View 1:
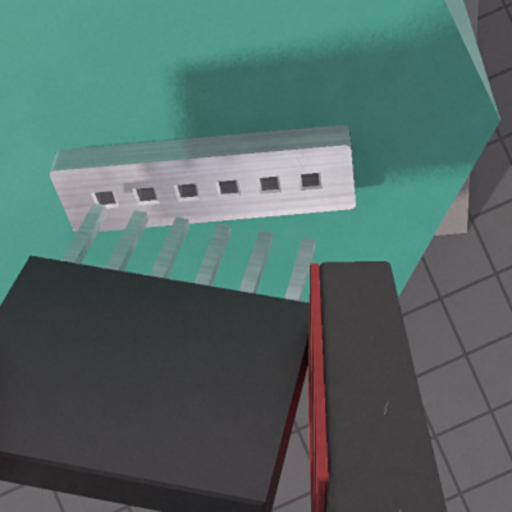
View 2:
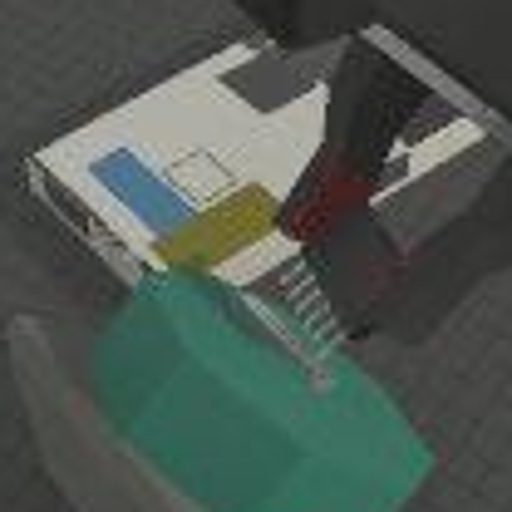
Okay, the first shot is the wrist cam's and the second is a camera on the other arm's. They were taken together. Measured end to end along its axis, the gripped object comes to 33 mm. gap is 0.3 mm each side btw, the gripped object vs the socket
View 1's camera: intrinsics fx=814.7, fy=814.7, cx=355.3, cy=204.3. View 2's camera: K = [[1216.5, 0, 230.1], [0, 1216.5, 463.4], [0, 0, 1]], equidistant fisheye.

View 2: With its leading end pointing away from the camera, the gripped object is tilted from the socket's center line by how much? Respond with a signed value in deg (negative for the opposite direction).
6.4
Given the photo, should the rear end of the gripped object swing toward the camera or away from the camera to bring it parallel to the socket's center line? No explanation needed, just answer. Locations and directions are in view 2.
Away
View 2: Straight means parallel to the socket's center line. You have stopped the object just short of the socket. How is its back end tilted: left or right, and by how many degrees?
Right, 11.9°
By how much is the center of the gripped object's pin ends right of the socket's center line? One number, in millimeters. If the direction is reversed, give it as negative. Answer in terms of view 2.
0.1
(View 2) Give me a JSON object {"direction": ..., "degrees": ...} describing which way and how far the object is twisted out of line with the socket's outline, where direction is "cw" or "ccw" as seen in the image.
{"direction": "cw", "degrees": 6.6}
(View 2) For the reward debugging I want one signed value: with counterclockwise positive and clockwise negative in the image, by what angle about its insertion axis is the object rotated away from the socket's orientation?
-6.6°
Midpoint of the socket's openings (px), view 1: (207, 190)
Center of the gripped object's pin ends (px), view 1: (203, 225)
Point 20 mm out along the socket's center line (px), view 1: (195, 319)
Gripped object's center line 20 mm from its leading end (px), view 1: (144, 368)
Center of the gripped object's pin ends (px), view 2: (300, 319)
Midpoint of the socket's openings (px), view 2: (287, 336)
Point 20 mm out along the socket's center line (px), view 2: (330, 278)
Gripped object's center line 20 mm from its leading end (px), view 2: (354, 273)
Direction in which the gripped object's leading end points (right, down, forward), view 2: [-0.69, 0.56, 0.46]
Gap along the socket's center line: 6.0 mm
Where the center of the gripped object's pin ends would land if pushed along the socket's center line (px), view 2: (287, 336)
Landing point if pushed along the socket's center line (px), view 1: (206, 190)
